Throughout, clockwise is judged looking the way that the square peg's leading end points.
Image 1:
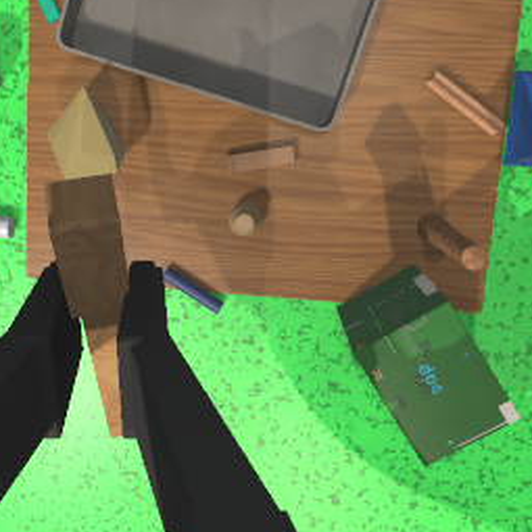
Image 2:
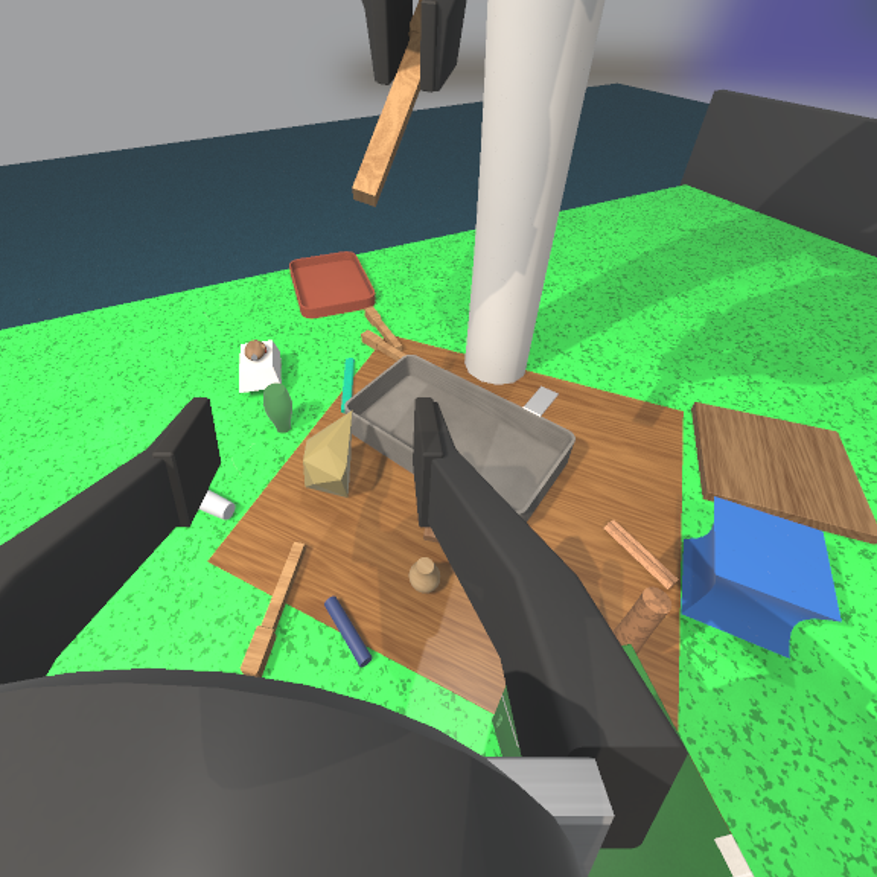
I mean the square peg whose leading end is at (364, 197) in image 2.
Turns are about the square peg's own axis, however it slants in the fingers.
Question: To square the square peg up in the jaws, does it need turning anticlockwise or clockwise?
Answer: clockwise
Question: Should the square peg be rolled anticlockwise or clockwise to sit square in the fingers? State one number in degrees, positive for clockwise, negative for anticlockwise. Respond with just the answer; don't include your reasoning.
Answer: +12.5
